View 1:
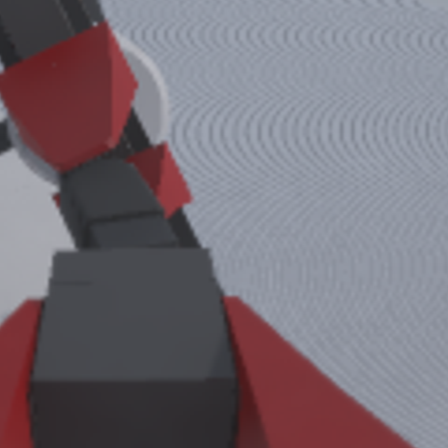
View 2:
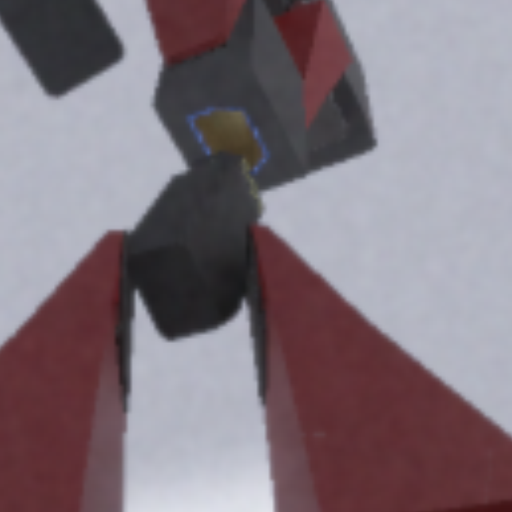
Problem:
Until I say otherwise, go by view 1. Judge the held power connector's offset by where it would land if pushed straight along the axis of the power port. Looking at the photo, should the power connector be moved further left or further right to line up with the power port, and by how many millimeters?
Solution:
Further left, 1.7 mm
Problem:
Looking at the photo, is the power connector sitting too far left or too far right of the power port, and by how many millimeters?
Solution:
Too far right, 1.7 mm
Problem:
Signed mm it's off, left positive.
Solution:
-1.7 mm
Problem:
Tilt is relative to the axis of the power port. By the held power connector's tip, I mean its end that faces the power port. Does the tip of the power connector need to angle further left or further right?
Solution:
Further left
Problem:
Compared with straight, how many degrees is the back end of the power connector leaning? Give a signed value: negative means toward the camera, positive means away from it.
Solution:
-4°
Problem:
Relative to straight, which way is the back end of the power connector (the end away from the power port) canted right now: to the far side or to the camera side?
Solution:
Camera side
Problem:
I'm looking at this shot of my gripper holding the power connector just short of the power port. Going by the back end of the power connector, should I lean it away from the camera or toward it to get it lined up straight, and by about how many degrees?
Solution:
Away from the camera, 4°
